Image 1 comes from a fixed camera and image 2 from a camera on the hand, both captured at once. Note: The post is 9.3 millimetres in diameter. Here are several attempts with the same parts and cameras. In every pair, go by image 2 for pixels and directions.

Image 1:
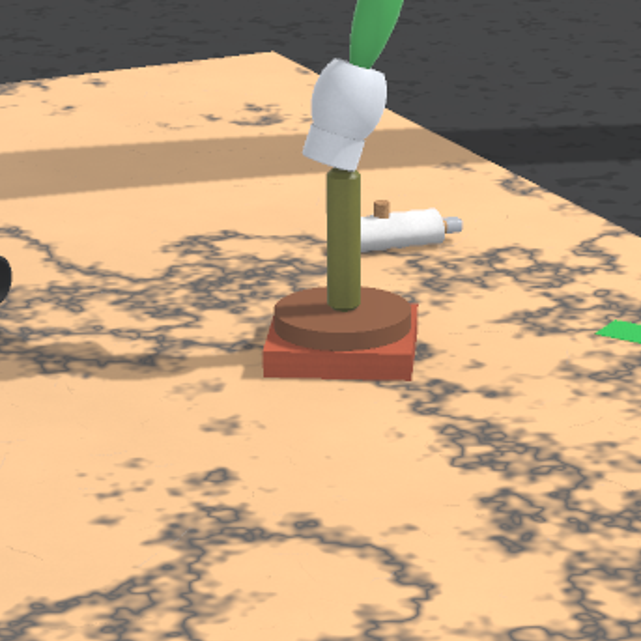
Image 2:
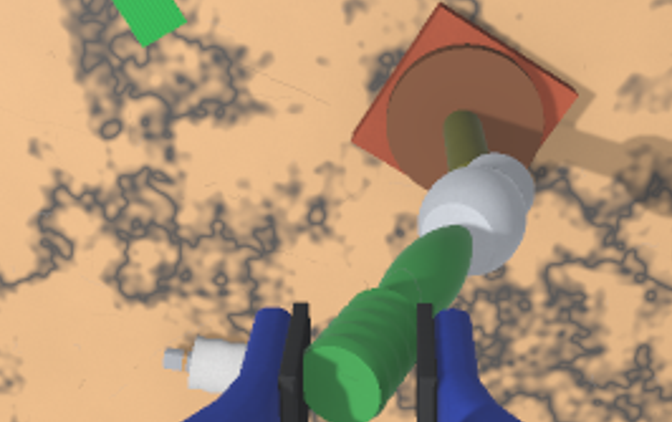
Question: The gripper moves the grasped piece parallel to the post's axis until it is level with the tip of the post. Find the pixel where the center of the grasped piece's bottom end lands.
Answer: (496, 183)

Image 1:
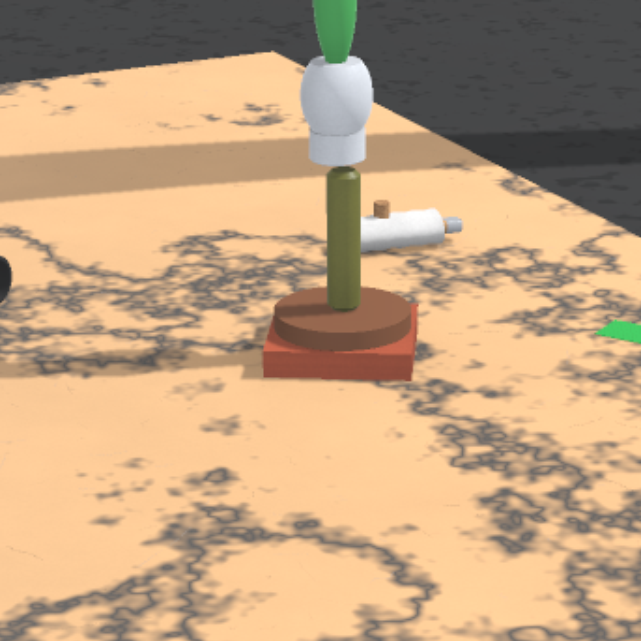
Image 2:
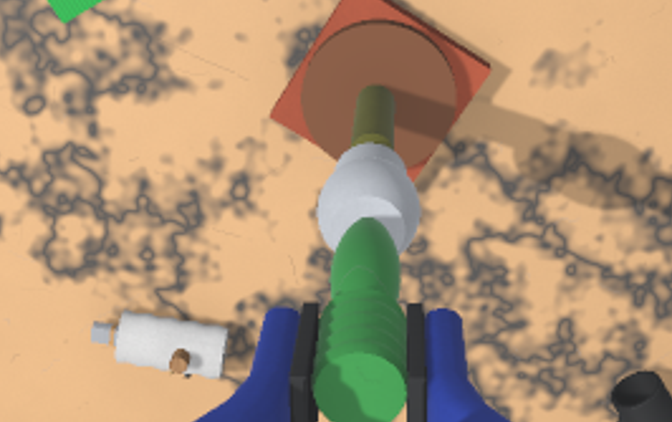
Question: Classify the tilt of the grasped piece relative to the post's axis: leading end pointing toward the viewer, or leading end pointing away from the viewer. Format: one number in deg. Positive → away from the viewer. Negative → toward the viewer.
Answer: 0.1
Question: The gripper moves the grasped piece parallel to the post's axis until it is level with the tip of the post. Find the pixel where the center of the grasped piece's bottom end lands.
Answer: (370, 173)

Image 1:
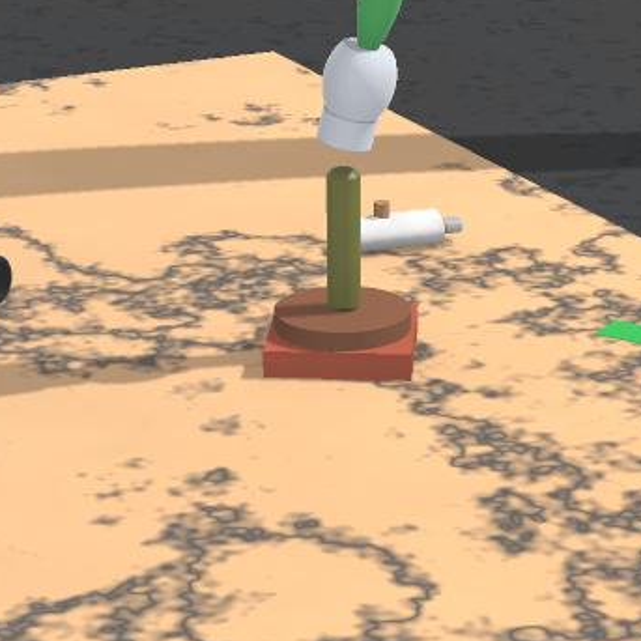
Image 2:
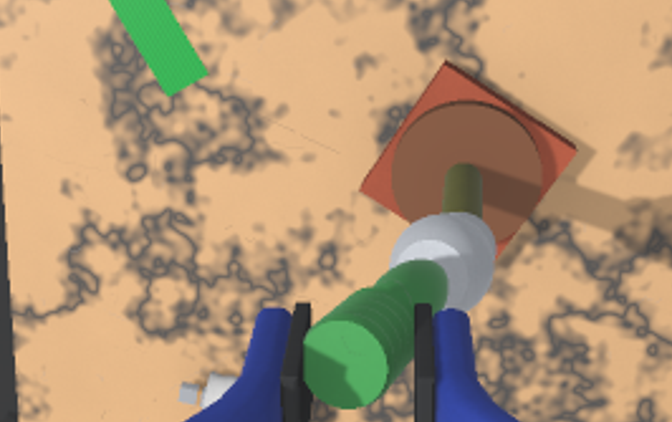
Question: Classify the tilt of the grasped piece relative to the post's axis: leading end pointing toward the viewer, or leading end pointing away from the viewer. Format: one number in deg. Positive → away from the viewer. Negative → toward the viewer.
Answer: 9.4
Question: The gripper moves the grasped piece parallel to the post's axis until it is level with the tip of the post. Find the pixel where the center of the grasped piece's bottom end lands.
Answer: (460, 234)

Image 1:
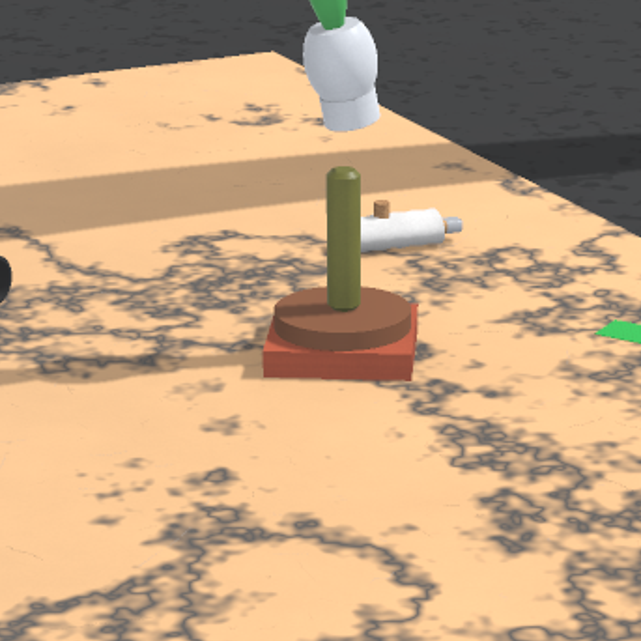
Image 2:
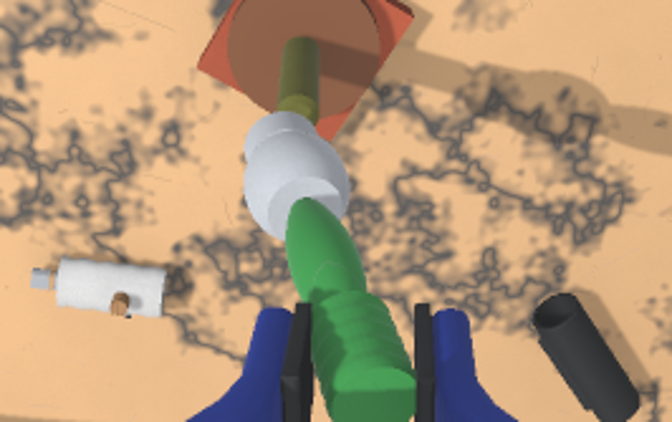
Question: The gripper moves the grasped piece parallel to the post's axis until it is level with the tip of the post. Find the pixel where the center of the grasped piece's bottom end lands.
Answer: (283, 118)
